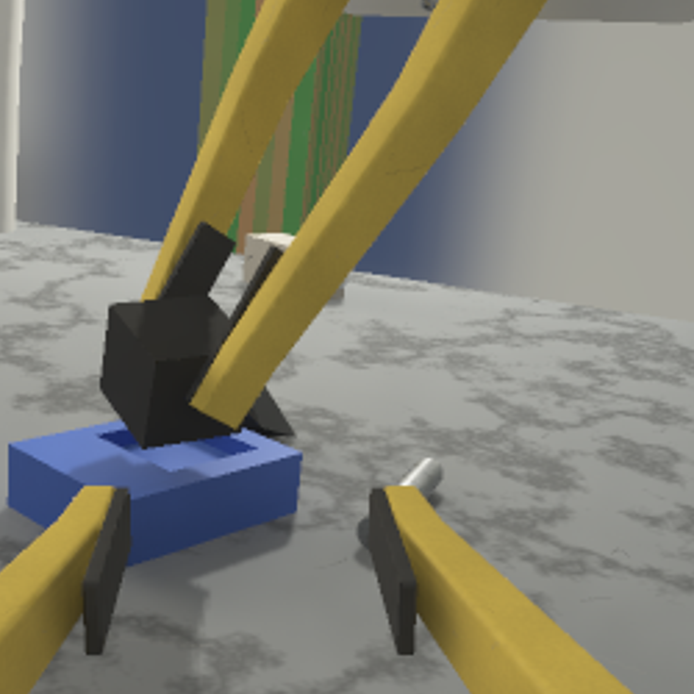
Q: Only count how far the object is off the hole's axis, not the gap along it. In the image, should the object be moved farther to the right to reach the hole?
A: Yes
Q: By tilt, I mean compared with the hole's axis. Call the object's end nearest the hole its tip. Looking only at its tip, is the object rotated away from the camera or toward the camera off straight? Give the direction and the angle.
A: Away from the camera, 15°
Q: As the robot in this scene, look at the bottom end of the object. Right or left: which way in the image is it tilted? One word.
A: left
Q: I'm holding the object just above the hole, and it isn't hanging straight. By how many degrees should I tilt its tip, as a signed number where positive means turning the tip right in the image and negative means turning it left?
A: 5°
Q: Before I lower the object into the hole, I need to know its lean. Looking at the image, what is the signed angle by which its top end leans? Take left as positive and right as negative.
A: -5°
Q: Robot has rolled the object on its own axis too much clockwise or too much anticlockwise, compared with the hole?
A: clockwise
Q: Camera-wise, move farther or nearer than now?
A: Farther
